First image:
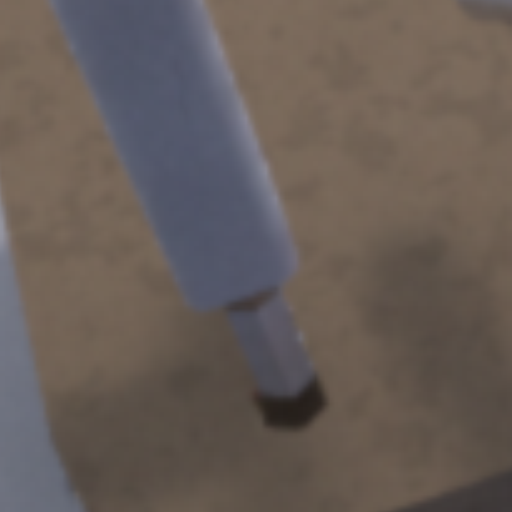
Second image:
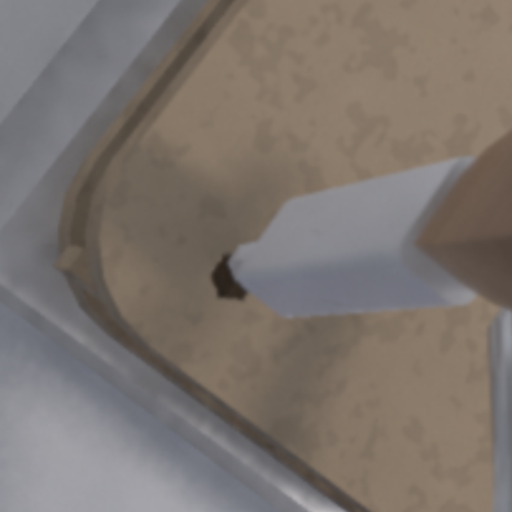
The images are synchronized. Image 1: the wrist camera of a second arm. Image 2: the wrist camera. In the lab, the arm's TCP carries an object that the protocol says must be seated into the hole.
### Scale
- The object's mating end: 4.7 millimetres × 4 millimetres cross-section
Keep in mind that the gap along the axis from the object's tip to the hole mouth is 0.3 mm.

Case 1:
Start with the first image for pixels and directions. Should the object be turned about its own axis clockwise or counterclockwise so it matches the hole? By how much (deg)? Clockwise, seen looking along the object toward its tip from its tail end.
0°
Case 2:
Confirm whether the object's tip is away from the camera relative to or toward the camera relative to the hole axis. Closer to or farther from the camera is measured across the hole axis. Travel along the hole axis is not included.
Away
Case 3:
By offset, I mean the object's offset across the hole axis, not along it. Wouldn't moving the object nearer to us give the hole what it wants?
Yes
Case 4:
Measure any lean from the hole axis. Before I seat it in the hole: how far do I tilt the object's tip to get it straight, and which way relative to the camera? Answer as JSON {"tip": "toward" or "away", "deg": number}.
{"tip": "away", "deg": 4}
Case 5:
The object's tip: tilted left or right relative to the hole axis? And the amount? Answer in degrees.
Right, 2°
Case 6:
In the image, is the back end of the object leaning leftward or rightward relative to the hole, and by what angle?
Leftward, 2°
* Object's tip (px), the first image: (285,374)
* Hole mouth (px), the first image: (290,399)
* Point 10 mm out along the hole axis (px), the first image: (261,318)
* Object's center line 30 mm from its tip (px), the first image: (162,77)
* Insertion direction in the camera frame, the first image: [0.21, 0.72, 0.66]
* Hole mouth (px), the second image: (234,277)
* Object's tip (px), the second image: (247,264)
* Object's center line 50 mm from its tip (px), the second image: (426,236)
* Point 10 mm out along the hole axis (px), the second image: (261,281)
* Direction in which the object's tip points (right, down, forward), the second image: [-0.43, 0.07, 0.90]
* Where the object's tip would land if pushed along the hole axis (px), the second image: (246,264)
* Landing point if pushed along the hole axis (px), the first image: (286,376)
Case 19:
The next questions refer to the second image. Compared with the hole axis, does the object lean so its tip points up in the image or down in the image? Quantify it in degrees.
Down, 5°
